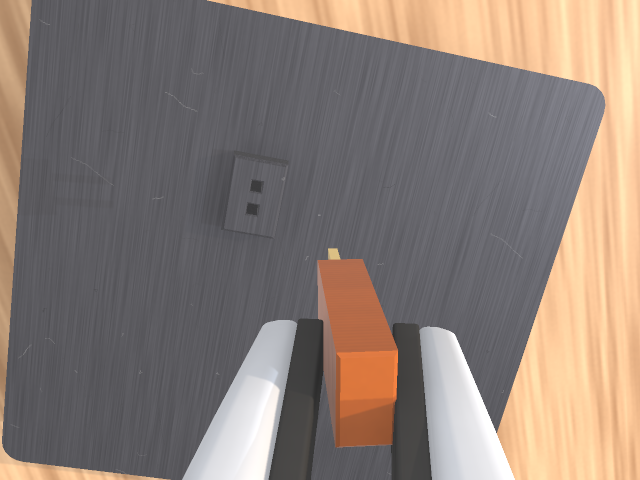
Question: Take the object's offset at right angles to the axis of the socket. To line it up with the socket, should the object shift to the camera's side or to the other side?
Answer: the camera's side

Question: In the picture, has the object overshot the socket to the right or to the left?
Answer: It has overshot to the right.

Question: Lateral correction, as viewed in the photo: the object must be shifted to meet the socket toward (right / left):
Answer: Left

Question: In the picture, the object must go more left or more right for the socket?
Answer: More left

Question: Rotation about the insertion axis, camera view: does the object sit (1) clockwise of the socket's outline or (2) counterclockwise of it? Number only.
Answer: 2
